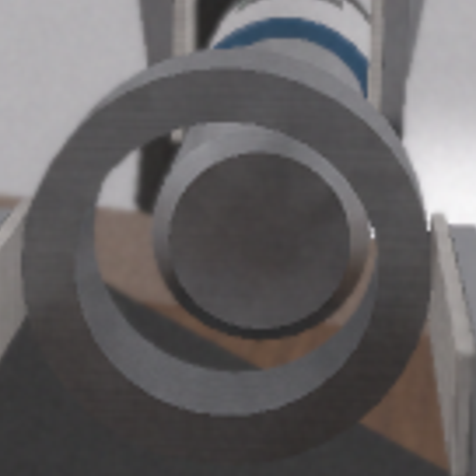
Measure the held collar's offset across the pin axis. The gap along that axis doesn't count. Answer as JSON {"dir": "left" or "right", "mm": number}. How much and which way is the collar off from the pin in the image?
{"dir": "left", "mm": 2.5}
